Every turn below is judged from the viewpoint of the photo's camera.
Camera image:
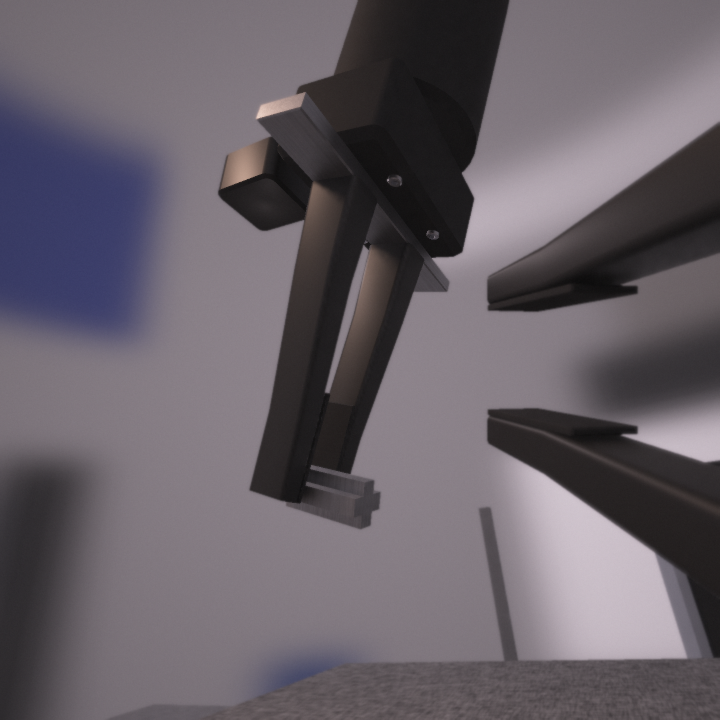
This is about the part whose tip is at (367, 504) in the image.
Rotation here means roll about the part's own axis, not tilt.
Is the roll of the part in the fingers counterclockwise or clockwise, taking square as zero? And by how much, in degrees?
Counterclockwise, 15°
